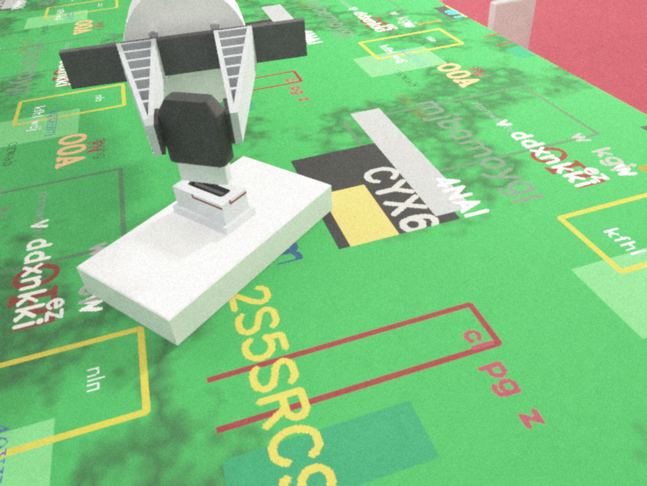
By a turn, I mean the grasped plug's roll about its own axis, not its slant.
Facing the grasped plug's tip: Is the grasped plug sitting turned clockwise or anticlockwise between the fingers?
Anticlockwise

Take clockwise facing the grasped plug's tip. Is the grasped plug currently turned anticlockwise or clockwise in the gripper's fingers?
Anticlockwise
